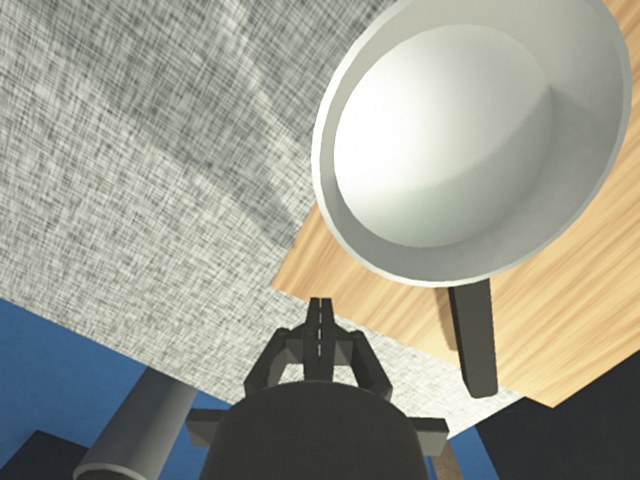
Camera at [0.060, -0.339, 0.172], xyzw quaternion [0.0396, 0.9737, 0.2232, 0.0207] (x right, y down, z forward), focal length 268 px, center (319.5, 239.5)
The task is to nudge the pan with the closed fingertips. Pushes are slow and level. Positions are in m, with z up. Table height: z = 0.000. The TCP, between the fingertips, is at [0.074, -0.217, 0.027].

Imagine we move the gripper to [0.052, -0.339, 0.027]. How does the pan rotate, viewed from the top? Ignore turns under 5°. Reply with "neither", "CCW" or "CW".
CW

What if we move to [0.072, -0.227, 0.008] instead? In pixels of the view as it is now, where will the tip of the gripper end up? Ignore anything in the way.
[322, 280]
